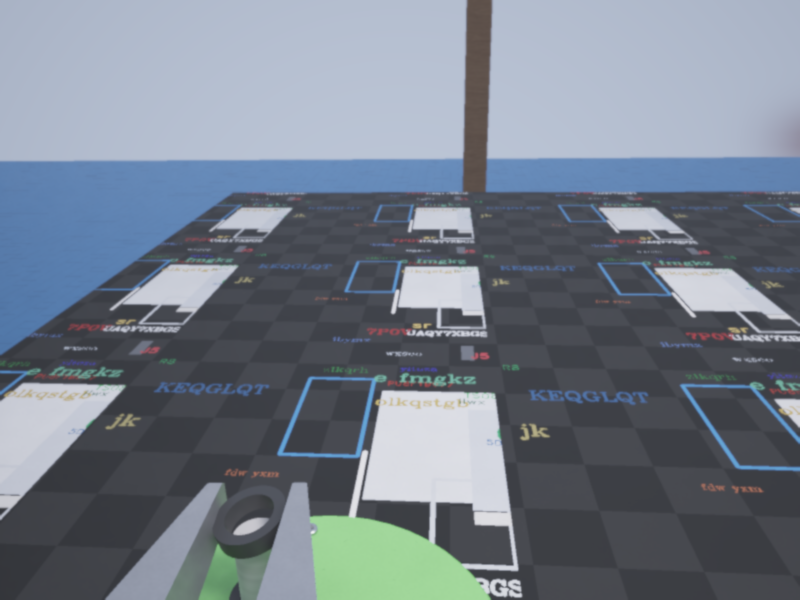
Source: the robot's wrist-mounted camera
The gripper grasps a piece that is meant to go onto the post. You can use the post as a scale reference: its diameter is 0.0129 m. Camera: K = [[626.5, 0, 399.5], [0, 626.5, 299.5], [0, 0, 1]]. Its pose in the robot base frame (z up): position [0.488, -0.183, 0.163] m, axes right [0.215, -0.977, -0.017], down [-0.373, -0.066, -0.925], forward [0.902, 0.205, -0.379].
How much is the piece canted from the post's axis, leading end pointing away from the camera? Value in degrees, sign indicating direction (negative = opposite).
+3

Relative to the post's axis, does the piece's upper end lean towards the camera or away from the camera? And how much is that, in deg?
Towards, 3°
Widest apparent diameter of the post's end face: 50 px
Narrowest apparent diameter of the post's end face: 33 px

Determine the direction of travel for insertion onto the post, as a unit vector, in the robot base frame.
[0.00, 0.00, -1.00]

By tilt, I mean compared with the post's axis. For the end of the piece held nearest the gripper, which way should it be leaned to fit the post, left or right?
right

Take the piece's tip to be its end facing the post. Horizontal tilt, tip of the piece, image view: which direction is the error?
Right
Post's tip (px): [256, 534]
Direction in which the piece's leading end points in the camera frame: [0.21, 0.86, 0.47]
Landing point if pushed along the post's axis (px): [256, 534]
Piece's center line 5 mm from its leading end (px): [249, 515]
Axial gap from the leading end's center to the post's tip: 2.2 mm

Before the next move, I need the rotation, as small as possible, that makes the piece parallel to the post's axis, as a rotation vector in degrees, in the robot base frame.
[9, 8, 0]
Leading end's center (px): [255, 528]
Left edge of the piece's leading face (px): [219, 542]
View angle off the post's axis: 49°
